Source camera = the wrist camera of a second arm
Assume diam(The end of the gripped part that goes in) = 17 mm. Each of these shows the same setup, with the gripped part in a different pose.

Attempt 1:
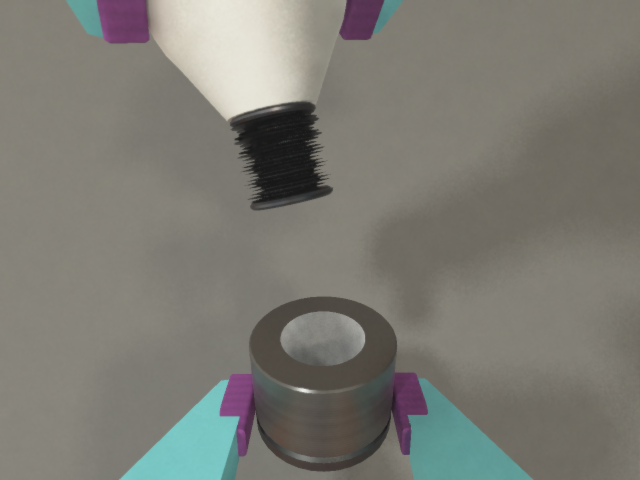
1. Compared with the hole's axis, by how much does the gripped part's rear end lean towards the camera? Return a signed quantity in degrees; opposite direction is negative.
-16.4
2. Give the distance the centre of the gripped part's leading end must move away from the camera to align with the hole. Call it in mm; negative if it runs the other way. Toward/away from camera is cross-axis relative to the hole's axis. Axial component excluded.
-3
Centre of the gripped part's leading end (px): [292, 201]
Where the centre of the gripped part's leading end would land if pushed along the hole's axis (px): [297, 327]

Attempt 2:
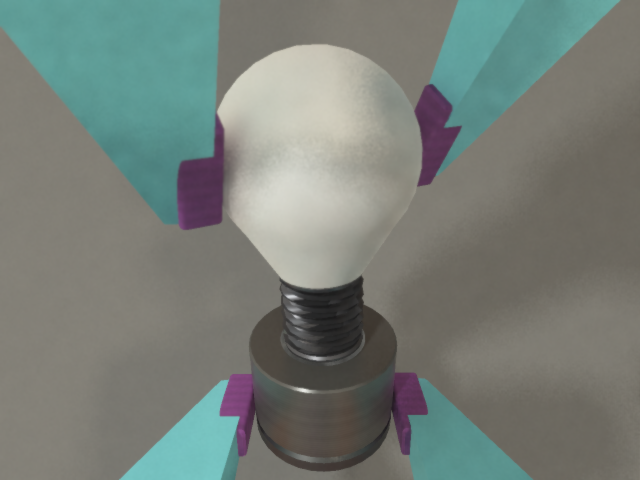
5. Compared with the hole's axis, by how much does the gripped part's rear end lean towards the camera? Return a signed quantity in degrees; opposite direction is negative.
-3.0
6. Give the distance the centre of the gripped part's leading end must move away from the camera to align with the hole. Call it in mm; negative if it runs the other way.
2
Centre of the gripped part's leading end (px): [323, 338]
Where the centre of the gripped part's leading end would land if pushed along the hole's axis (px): [323, 343]
